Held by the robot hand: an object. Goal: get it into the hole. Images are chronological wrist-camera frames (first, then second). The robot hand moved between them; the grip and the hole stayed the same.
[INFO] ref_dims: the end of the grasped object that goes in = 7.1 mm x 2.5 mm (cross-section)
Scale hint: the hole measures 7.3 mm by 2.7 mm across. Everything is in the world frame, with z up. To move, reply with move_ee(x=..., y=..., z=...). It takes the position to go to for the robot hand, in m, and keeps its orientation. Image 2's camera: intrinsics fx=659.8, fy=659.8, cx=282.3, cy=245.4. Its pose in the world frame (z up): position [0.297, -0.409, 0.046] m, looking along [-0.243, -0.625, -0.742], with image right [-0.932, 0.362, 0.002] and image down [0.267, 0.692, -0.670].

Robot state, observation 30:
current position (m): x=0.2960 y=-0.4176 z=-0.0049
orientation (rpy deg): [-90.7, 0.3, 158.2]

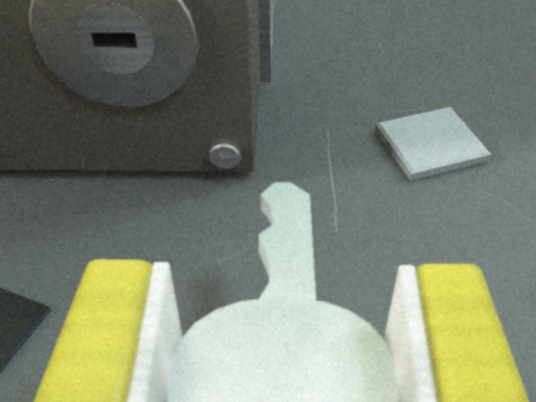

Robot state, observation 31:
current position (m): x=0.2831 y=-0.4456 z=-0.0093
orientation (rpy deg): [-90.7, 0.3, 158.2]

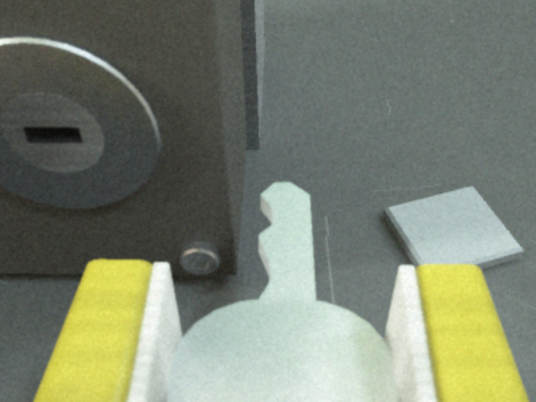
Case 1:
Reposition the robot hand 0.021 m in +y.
move_ee(x=0.2831, y=-0.4246, z=-0.0093)
